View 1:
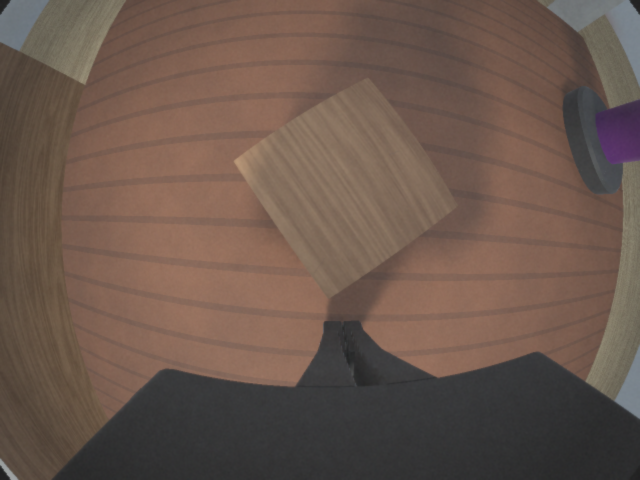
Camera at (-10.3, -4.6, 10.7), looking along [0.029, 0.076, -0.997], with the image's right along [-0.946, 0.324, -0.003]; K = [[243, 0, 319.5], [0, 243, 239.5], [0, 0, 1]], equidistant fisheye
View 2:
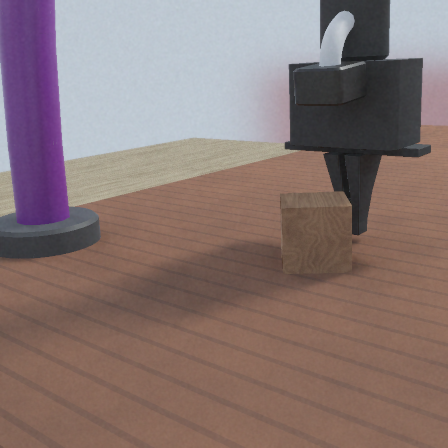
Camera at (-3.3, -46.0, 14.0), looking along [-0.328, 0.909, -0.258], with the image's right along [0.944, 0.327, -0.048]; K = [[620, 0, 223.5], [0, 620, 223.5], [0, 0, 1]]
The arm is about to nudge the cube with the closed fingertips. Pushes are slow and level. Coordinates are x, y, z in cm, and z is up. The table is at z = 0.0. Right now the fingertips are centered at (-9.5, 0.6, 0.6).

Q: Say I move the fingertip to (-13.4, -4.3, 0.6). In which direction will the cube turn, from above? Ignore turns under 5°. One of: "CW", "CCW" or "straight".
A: CCW

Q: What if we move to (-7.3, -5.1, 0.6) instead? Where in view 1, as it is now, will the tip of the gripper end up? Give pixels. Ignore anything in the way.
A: (250, 233)

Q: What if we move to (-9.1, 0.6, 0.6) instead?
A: (333, 337)
